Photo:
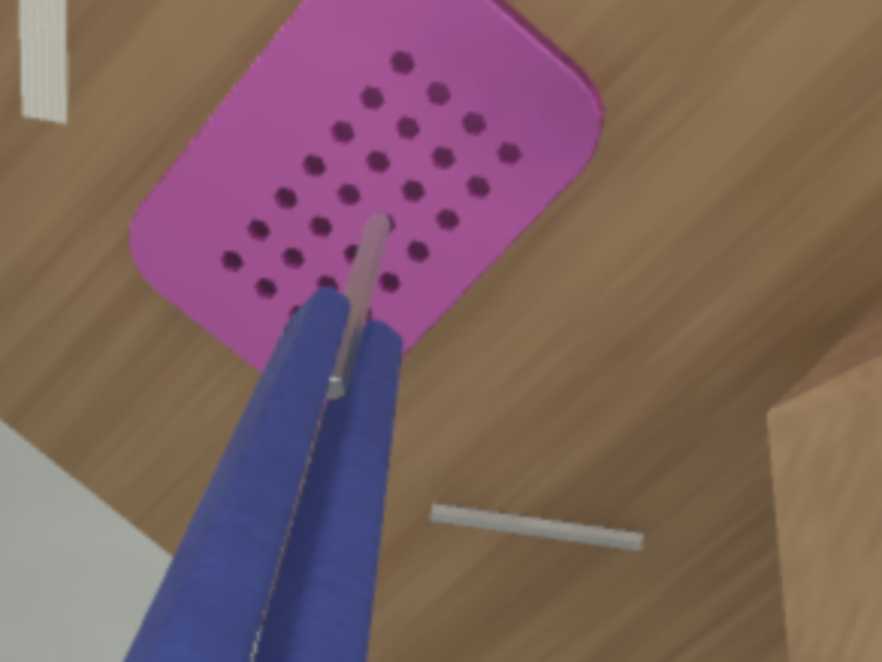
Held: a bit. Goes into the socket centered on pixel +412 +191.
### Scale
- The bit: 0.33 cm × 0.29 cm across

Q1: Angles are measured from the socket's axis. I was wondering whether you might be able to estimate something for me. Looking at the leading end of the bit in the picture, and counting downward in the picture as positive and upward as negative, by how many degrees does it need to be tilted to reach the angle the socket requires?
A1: +6°

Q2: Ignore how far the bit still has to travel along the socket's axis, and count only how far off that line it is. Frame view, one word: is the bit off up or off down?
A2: up

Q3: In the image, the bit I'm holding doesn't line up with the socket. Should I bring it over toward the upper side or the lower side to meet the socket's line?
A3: lower

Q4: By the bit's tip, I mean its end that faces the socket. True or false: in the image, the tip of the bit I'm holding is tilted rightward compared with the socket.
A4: False

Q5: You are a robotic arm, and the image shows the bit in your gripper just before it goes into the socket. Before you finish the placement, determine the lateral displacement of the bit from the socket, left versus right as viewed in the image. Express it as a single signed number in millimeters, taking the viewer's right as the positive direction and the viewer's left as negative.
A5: +1 mm

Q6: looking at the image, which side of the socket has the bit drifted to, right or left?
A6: right
